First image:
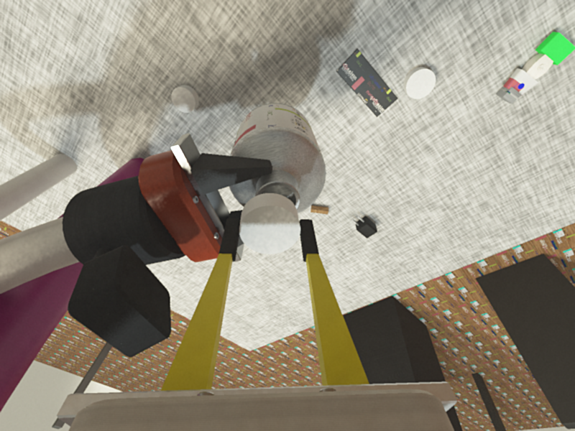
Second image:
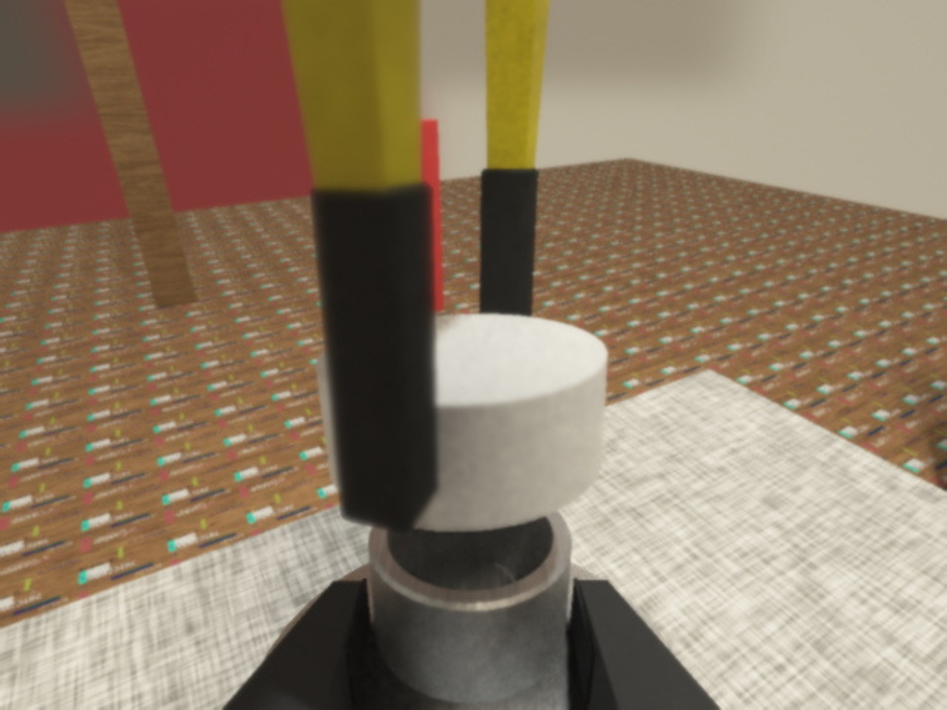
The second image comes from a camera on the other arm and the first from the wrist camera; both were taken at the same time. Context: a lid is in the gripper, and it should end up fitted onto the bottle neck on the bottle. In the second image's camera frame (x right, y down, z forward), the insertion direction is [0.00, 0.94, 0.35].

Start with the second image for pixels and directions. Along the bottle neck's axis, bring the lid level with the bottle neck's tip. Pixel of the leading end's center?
(466, 553)
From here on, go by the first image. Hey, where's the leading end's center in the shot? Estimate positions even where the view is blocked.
(269, 217)
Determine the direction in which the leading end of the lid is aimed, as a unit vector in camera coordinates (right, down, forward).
[-0.07, -0.56, 0.83]
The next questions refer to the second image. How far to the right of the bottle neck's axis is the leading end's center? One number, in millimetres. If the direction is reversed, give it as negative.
-1
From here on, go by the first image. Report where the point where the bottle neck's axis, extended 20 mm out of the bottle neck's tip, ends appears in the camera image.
(278, 218)
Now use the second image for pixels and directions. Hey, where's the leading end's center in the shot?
(465, 451)
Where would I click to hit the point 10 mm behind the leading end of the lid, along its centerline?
(462, 382)
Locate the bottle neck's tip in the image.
(470, 530)
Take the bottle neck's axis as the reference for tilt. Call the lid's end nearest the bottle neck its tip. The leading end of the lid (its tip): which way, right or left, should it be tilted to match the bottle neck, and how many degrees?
Left, 1.7°
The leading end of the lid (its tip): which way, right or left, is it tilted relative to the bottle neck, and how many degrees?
Right, 1.7°
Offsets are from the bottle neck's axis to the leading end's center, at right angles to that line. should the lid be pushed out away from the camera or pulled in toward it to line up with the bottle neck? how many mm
pushed out away from the camera, 5 mm
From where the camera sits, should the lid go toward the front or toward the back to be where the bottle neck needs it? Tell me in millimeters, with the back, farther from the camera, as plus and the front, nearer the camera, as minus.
+5 mm
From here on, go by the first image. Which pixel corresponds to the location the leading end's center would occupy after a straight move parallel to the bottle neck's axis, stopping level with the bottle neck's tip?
(270, 202)
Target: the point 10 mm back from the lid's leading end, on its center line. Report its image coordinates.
(270, 226)
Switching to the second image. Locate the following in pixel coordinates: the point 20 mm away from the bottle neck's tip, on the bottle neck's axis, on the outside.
(469, 414)
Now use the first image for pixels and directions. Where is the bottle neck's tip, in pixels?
(277, 201)
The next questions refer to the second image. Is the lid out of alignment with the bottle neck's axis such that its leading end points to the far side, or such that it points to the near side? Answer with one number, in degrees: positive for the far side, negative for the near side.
-1.5
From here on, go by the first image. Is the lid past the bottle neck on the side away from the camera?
Yes
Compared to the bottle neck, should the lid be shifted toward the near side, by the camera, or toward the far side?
Toward the near side, 1 mm.
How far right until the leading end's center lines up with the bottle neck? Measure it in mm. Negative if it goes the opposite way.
5
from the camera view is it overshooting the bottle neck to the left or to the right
to the left
